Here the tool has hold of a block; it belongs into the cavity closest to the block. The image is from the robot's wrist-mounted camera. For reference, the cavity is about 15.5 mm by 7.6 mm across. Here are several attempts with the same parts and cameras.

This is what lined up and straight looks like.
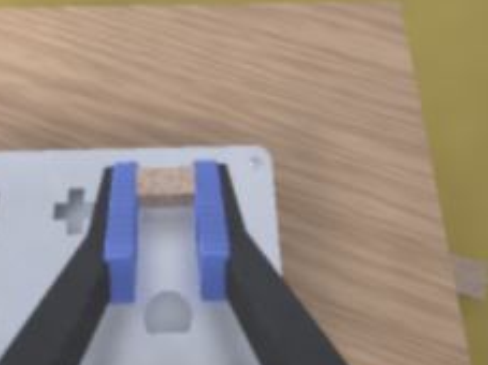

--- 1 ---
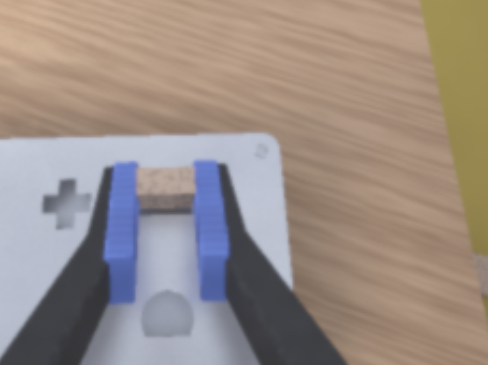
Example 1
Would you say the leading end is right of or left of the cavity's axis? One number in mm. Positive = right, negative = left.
0.2
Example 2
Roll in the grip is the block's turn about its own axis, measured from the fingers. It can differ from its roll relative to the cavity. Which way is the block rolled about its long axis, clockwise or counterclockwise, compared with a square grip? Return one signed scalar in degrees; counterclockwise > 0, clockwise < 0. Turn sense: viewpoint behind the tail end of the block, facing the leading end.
0.0
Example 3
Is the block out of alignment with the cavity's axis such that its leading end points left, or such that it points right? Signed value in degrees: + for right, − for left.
0.1
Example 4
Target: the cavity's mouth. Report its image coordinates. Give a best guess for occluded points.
[165, 200]
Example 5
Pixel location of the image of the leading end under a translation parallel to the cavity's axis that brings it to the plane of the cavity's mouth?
[166, 199]

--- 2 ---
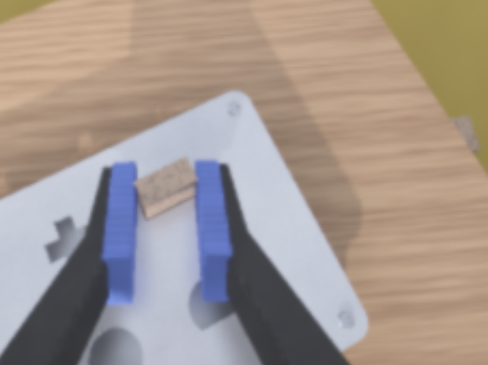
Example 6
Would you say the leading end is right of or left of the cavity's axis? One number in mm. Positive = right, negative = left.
0.1
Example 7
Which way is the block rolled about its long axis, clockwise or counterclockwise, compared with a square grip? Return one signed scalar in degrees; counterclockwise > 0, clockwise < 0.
24.3
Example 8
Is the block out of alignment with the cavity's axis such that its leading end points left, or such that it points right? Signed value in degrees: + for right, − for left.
-0.3
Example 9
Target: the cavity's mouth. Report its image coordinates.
[166, 195]
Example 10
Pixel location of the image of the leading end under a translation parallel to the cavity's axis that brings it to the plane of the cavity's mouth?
[166, 195]
